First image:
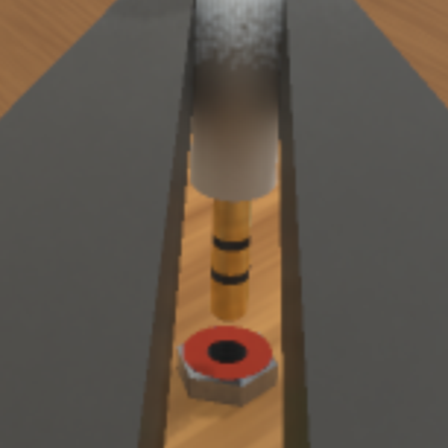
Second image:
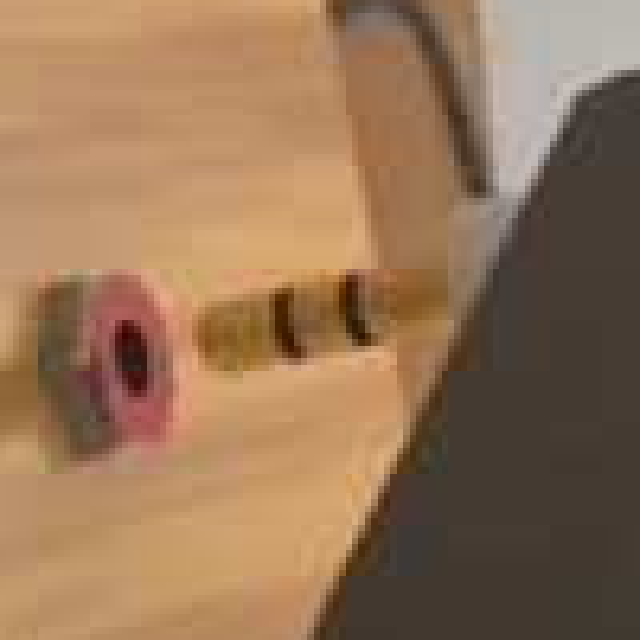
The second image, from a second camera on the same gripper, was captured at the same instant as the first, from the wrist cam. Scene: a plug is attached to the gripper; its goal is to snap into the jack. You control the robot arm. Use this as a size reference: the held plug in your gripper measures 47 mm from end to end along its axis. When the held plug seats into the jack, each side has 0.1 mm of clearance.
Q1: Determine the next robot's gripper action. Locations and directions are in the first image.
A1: It's lined up and straight, so guide it straight in.
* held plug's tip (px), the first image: x=228, y=314
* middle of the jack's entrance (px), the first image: x=227, y=352
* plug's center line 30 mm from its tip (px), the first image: x=239, y=15
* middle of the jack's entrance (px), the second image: x=132, y=358
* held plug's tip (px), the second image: x=208, y=341
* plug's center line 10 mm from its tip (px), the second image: x=400, y=301
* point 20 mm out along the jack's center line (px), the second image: x=516, y=279
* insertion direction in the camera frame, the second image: [-0.93, 0.21, 0.31]
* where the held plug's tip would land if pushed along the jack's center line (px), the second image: x=132, y=357
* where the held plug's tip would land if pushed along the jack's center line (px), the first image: x=227, y=351
